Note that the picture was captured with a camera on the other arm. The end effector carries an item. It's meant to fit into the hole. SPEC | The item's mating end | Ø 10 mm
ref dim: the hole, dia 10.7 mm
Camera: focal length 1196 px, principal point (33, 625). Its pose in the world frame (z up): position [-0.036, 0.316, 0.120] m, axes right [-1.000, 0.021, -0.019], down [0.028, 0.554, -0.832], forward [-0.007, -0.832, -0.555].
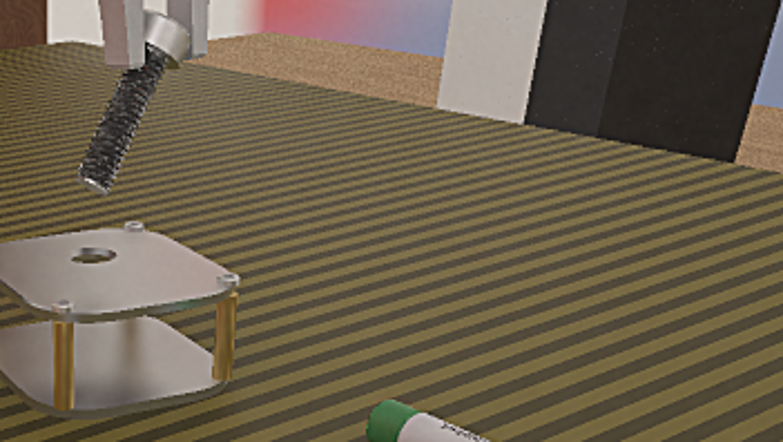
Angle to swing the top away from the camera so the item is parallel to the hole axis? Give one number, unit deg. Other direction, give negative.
-23
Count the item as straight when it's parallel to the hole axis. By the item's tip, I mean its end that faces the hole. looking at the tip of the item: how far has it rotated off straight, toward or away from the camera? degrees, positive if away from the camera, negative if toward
-23°
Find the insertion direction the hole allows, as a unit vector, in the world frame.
[0.00, 0.00, -1.00]
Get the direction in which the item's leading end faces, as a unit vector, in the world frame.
[0.45, 0.33, -0.83]
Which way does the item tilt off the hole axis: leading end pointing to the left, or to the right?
Left
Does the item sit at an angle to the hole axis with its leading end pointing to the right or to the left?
Left
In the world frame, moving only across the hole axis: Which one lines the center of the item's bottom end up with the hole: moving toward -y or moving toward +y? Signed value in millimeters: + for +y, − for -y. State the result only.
-1.2
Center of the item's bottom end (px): (90, 186)
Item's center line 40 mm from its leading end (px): (161, 31)
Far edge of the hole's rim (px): (91, 249)
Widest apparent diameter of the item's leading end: 38 px
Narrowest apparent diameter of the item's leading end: 6 px
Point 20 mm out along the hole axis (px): (91, 175)
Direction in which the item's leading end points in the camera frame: [-0.42, 0.89, 0.18]
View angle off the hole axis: 73 degrees
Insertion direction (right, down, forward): [0.02, 0.83, 0.55]
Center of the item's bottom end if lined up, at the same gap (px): (91, 185)
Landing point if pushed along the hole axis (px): (90, 256)
